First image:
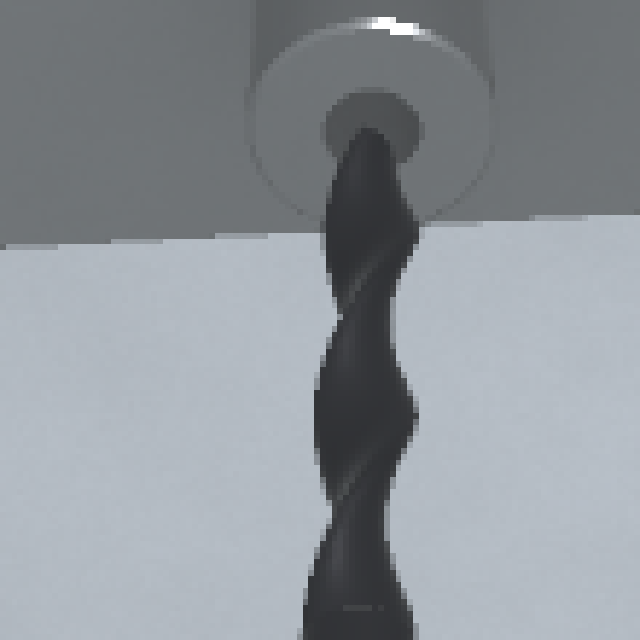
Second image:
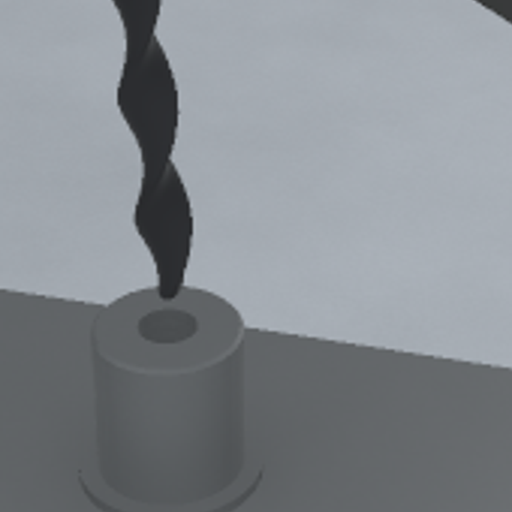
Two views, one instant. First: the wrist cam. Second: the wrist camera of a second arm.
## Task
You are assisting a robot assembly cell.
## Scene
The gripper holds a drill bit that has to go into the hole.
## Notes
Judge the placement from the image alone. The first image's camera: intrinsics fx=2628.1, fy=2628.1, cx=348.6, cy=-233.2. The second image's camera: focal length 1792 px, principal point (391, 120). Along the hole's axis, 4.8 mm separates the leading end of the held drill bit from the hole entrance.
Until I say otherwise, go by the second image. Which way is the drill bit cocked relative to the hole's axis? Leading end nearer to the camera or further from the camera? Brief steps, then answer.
Leading end at (171, 282)
30 mm back along its center line: (138, 29)
If it were straight, that would be at (163, 12)
The difference has a component of 14.3 px nearer to the camera
At about 4.65 px/mm, that's 14.3 / 4.65 = 3.1 mm
Its tail end leans asin(3.1 / 30) = 6° that way, so its leading end points further from the camera
Final answer: Further
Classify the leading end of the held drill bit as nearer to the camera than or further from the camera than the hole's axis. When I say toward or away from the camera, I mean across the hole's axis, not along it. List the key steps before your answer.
The second image: leading end at (171, 282), hole at (167, 326)
The first image: leading end at (374, 162), hole at (372, 131)
Let g be the gap along the axis, d the offset away from the second image's camera, and s the offset to the right in the second image
s ≈ 0.5 mm
In the second image it looks 4.4 mm out along the axis: 0.82 g + 0.57 d = 4.4
In the first image it looks 1.8 mm out along the axis: 0.55 g - 0.77 d - 0.32 s = 1.8
Solving: g = 4.8 mm, d = 0.9 mm
Final answer: Further
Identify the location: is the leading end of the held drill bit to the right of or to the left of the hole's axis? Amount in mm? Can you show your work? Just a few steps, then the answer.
Leading end at (171, 282), hole at (167, 326)
Gap along the axis ≈ 4.8 mm
Pushed straight in, it lands at (172, 321)
Its miss has a component of 4.8 px to the right
Scale that way ≈ 9.88 px/mm
Offset = 4.8 / 9.88 = 0.5 mm
Final answer: Right, 0.5 mm
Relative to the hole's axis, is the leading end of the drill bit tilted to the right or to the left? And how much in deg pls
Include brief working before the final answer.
Leading end at (171, 282)
30 mm back along its center line: (138, 29)
If it were straight, that would be at (163, 12)
The difference has a component of 25.2 px to the left
At about 10.94 px/mm, that's 25.2 / 10.94 = 2.3 mm
Its tail end leans asin(2.3 / 30) = 4° that way, so its leading end points to the right
Final answer: Right, 4 deg
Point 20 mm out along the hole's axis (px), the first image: (375, 334)
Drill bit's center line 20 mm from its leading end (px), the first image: (366, 410)
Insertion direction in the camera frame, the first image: [0.00, -0.43, 0.90]
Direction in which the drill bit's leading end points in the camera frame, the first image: [0.03, -0.54, 0.84]
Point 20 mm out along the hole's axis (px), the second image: (162, 155)
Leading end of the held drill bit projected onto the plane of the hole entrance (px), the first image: (373, 118)
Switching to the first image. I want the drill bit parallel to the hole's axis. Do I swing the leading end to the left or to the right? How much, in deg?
Left, 2 deg
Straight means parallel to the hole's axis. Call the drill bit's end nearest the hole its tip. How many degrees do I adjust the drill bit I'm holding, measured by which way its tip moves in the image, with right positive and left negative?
-2°
